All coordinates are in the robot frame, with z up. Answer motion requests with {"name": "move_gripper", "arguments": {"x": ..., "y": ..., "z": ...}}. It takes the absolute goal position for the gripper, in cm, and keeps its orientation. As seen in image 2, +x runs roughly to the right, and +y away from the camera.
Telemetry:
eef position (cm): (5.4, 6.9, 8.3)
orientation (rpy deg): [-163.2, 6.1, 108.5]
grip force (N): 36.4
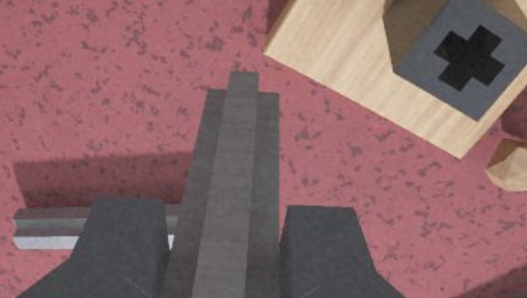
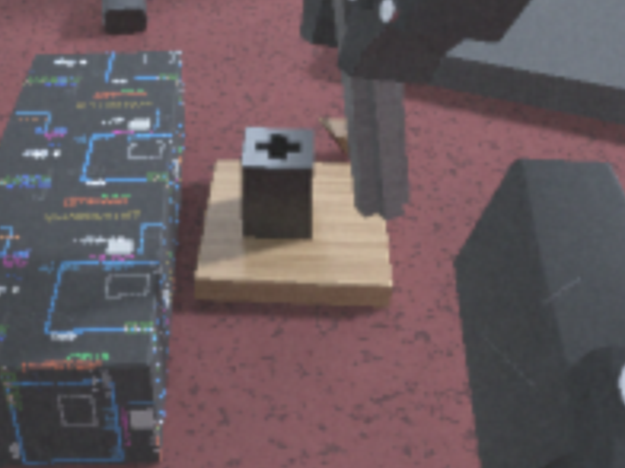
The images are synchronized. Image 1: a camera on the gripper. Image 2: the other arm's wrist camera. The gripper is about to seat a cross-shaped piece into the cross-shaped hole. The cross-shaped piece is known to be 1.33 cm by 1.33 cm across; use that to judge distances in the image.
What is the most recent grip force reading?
36.4 N
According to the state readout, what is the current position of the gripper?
(5.4, 6.9, 8.3)
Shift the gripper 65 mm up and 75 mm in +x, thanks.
{"name": "move_gripper", "arguments": {"x": 12.9, "y": 6.9, "z": 14.8}}
